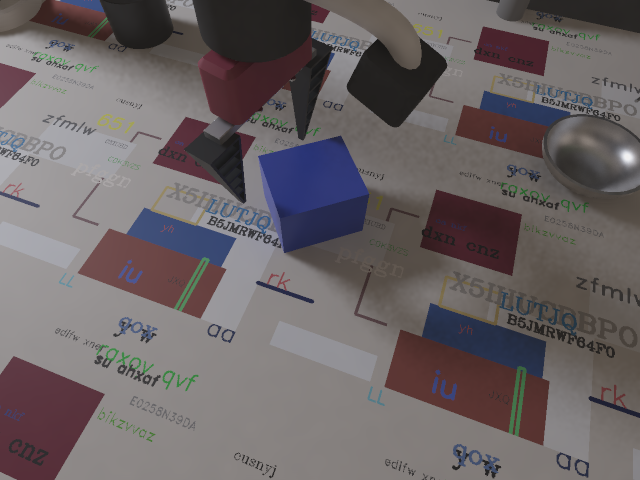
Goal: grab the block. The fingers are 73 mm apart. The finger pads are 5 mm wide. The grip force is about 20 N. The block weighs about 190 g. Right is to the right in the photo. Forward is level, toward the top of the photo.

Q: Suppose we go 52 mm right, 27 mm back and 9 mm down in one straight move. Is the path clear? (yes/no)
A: no
